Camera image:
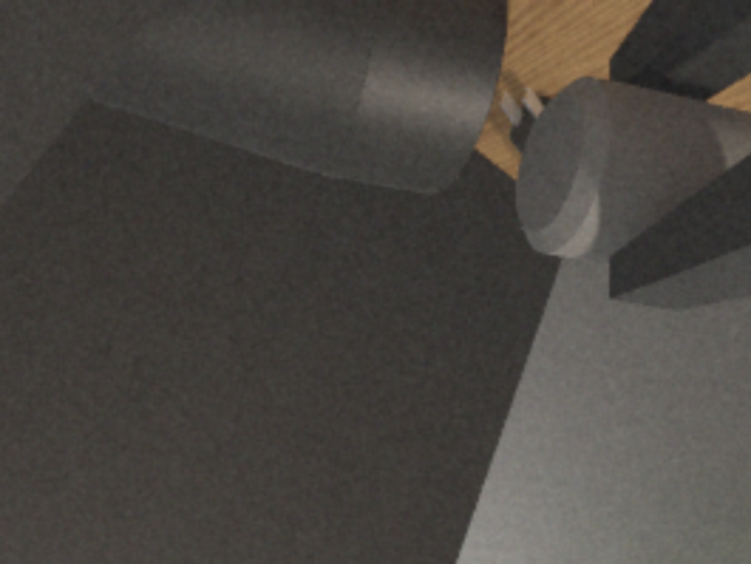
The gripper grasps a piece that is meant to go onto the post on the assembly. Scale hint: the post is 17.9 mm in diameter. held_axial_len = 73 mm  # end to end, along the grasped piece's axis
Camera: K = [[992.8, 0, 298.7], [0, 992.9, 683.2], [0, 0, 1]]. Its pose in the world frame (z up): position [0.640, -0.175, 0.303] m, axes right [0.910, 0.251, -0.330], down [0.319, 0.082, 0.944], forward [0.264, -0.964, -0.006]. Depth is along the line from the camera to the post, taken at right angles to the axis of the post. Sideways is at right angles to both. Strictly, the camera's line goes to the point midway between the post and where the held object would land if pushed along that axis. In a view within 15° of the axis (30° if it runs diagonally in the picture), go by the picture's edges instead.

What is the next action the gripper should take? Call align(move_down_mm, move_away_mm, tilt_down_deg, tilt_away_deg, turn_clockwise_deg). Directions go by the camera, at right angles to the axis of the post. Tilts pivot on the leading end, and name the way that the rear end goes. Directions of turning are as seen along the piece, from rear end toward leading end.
align(7.1, -13.6, 0, 0, 0)
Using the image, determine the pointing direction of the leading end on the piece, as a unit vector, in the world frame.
[0.95, -0.05, -0.31]
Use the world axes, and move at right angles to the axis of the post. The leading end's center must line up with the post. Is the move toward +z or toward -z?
+z
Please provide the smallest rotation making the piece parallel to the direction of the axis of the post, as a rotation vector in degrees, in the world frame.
[0, 0, 0]
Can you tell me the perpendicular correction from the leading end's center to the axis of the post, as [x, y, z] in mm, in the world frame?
[4.3, 8.6, 11.9]
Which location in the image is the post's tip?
(547, 164)
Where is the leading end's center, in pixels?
(454, 72)
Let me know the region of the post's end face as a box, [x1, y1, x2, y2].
[515, 93, 583, 231]
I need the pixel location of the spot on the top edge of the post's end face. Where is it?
(566, 93)
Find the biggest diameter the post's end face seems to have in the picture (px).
142 px
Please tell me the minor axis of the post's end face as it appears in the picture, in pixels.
58 px
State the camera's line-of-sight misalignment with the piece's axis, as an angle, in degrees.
67.9 deg
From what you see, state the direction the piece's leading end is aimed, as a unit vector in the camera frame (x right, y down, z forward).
[0.95, 0.01, 0.30]
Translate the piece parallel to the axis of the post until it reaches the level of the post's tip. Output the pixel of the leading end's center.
(513, 85)
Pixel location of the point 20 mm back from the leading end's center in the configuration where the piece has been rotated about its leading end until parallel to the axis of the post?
(291, 37)
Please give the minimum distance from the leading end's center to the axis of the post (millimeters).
15.3 mm
